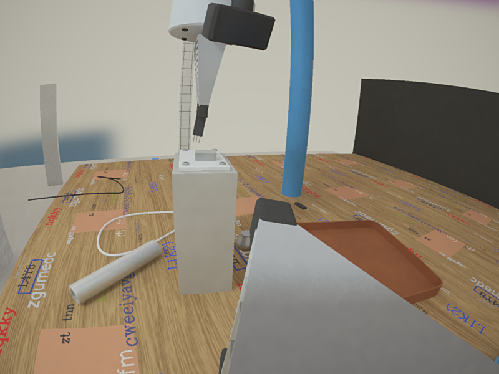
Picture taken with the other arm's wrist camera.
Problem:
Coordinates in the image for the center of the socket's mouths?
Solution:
[205, 151]
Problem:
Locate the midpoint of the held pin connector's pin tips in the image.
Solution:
[196, 142]
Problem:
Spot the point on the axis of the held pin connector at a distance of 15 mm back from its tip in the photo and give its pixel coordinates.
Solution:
[199, 125]
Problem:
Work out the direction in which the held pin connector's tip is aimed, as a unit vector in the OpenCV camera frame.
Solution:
[-0.25, 0.90, 0.36]
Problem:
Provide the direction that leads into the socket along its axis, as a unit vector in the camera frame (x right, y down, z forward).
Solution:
[-0.07, 0.95, 0.31]
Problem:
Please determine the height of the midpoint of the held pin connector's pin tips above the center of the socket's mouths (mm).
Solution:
7.0
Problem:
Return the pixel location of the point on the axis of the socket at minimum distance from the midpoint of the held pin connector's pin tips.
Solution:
[205, 143]
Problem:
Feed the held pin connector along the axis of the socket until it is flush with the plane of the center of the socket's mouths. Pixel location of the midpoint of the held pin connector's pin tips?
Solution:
[195, 150]
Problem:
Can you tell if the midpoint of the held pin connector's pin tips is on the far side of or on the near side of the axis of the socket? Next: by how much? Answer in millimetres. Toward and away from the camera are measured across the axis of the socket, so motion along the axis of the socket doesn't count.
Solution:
Hard to tell from this view: probably between 1.0 mm to the far side and 19.0 mm to the far side. I'd look again from closer, or from another side.
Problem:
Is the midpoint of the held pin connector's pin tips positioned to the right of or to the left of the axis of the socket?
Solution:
Left
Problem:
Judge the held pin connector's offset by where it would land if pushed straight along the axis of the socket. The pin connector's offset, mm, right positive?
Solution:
-8.5 mm
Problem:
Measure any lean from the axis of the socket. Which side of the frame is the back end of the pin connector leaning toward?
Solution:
Right
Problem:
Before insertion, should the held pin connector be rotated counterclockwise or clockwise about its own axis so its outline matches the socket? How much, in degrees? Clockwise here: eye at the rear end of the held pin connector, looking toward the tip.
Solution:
Can't tell exactly from this view: probably between 29 degrees clockwise and 42 degrees counterclockwise. A closer look or another angle would help.
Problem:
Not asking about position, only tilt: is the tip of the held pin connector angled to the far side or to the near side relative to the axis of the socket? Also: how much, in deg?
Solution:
Unclear from this view: probably between 25 degrees to the near side and 11 degrees to the far side. I'd look again from closer, or from another side.
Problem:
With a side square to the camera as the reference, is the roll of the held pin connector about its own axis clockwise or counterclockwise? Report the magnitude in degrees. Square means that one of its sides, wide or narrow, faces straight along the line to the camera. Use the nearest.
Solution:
Hard to tell from this view: probably between 45 degrees clockwise and 25 degrees counterclockwise. A closer look or another angle would help.
